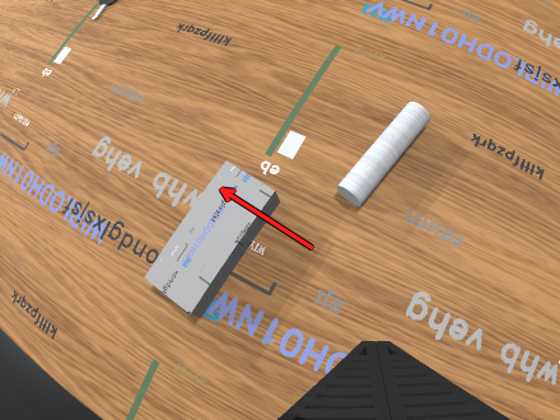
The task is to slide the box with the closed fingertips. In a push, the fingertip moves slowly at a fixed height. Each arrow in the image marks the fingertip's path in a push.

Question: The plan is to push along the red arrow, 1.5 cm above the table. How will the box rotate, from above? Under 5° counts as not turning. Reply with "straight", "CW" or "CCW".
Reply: CCW
